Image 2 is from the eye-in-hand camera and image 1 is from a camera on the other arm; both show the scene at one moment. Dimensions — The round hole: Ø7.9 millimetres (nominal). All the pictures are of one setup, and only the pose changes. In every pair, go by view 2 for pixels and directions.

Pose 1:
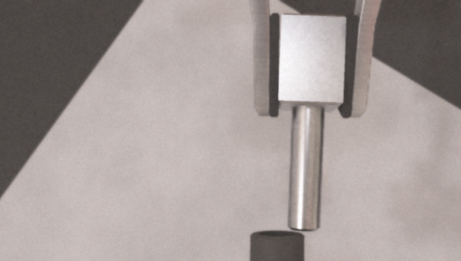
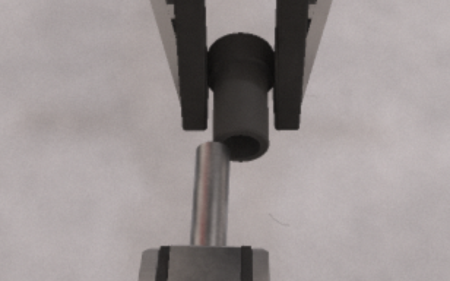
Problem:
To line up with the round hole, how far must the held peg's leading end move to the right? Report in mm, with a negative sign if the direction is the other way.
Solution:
5
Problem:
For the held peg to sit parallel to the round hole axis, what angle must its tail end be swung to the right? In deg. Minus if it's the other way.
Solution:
1.5
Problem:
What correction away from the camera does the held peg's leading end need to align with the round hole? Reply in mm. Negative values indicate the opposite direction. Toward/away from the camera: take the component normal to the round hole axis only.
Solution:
0
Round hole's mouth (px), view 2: (240, 146)
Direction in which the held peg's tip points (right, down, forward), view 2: [0.03, -0.87, 0.49]
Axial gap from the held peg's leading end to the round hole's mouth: 1 mm

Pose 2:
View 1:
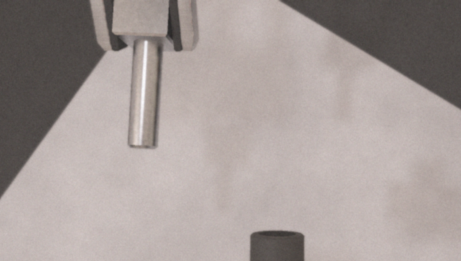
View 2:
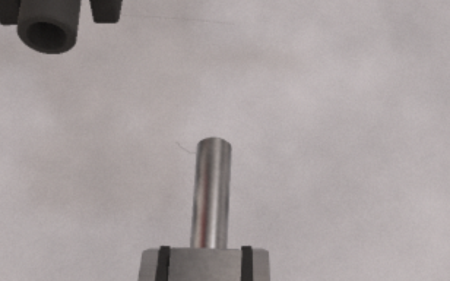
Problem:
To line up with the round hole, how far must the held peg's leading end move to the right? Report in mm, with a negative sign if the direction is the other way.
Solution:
-34
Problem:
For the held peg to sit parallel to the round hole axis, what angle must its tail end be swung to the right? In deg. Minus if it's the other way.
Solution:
2.0
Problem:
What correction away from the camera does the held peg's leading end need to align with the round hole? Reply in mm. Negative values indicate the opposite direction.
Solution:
-5
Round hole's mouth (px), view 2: (46, 36)
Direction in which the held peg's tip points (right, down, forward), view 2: [0.04, -0.90, 0.43]
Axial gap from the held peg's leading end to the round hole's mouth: 18 mm

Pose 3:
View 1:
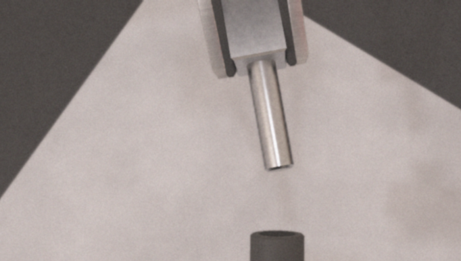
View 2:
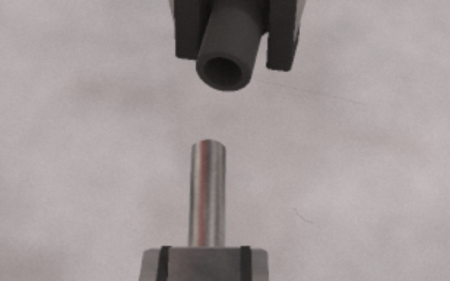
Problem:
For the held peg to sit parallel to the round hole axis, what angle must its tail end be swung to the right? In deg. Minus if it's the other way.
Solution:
-11.5
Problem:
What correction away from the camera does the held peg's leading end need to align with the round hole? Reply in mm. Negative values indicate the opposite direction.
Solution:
-7
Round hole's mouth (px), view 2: (223, 72)
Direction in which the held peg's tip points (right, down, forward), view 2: [0.00, -0.88, 0.47]
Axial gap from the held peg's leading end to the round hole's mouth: 13 mm

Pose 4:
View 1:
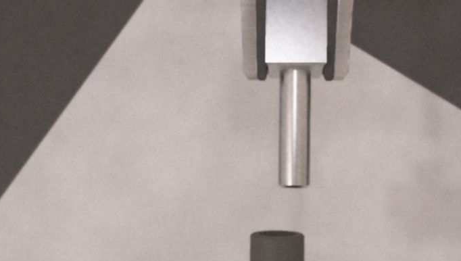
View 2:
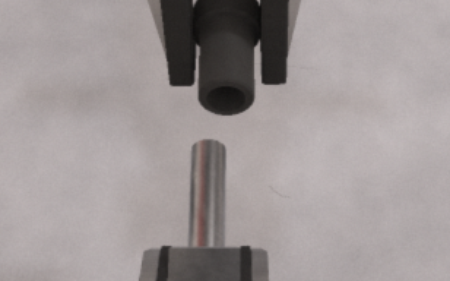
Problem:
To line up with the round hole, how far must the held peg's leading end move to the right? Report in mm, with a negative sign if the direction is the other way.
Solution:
3
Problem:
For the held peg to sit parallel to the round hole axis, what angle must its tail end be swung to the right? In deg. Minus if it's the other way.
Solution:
0.0
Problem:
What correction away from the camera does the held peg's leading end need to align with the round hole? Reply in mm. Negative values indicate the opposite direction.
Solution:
-3
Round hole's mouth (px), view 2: (226, 99)
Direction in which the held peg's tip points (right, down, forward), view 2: [0.00, -0.89, 0.46]
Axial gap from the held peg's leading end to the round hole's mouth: 10 mm

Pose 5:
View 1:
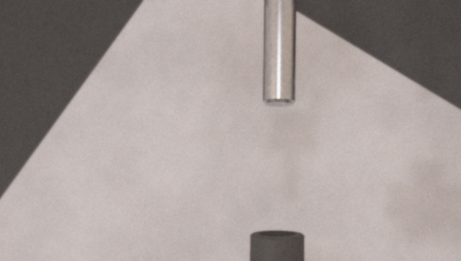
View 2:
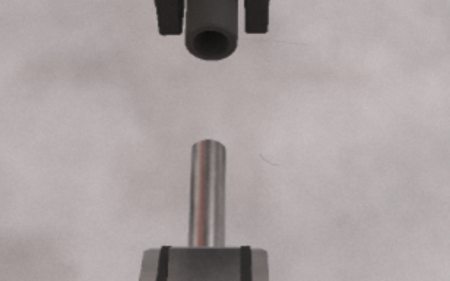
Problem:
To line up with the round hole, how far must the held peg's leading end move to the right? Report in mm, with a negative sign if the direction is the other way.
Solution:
0
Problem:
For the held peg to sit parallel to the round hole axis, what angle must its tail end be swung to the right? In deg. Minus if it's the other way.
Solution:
0.0
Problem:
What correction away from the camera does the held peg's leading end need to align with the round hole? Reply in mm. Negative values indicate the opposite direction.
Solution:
0
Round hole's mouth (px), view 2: (211, 43)
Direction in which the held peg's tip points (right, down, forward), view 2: [0.00, -0.88, 0.47]
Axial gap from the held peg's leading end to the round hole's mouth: 27 mm

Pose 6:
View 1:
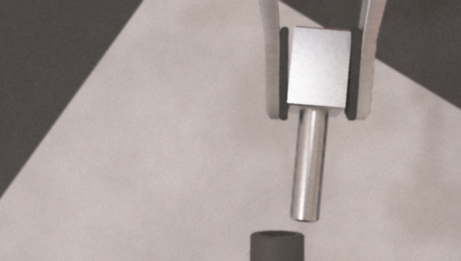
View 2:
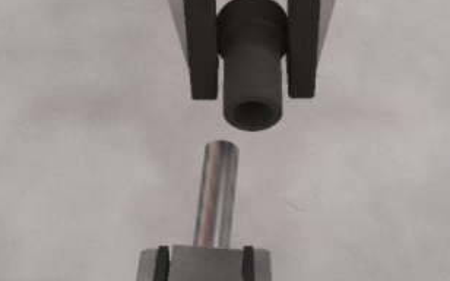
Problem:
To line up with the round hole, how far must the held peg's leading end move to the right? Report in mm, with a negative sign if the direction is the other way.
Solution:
6
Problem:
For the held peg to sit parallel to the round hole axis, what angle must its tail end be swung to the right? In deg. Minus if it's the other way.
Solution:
4.6
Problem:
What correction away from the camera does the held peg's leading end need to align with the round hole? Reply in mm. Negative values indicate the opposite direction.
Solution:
-8
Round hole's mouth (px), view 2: (252, 114)
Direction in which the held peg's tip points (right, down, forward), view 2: [0.08, -0.88, 0.47]
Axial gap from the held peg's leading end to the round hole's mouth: 2 mm
